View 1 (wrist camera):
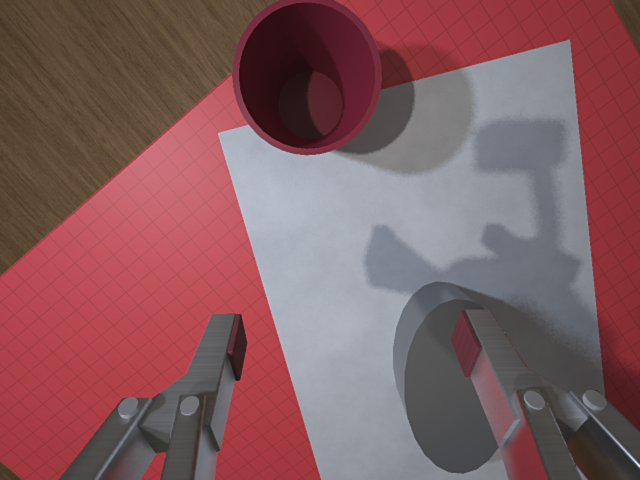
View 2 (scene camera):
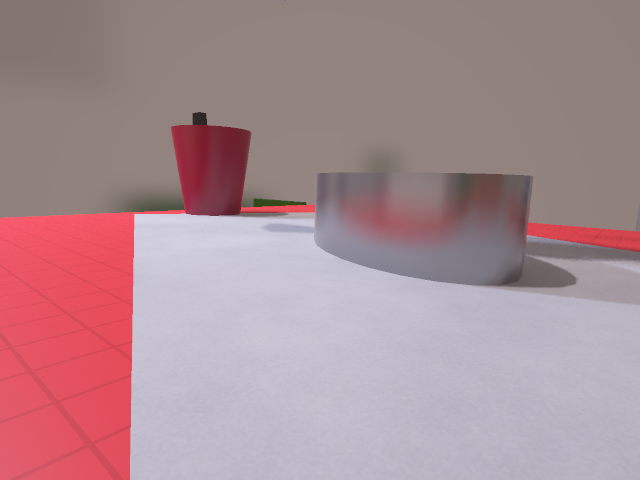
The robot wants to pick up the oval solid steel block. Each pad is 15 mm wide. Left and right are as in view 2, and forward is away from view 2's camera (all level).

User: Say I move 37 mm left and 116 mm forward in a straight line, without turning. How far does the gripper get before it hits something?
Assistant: All the way
